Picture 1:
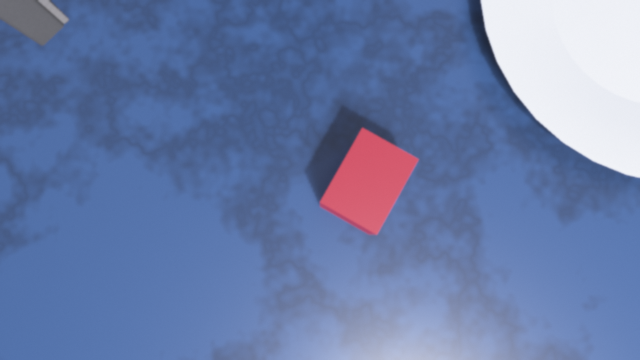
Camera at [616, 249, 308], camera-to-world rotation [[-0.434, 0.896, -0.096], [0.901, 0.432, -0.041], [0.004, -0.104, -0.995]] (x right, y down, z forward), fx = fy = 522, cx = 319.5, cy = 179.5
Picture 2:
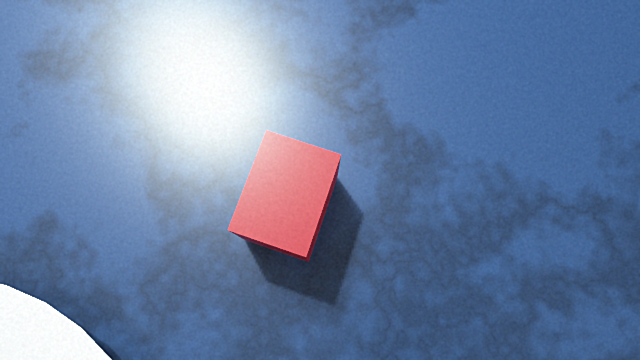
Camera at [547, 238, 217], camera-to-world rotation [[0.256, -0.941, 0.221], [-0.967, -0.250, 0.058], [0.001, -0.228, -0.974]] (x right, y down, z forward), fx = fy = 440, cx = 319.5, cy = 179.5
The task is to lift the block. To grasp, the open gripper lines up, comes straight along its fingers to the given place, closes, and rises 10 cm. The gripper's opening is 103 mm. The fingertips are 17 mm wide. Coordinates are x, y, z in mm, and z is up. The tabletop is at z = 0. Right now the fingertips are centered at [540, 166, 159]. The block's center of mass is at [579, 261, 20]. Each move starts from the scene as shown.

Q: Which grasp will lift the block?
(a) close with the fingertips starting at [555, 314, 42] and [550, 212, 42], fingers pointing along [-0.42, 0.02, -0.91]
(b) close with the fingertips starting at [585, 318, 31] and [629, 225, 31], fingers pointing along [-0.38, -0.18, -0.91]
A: (a)
